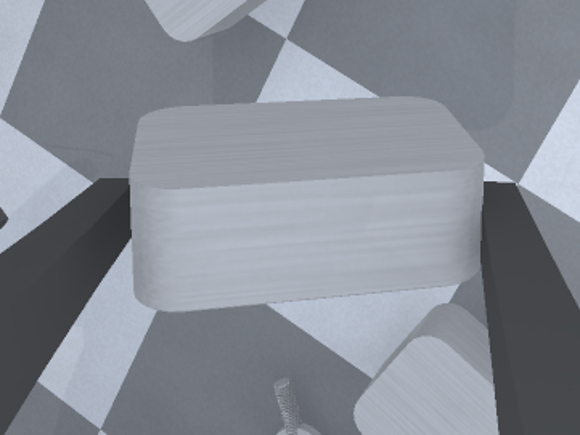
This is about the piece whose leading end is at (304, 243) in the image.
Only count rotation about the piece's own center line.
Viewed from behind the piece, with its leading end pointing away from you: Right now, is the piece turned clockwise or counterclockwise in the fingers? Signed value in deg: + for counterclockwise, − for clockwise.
+14

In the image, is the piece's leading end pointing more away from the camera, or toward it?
away

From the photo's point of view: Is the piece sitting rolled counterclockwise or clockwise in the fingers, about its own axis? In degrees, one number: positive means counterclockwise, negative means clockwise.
+14
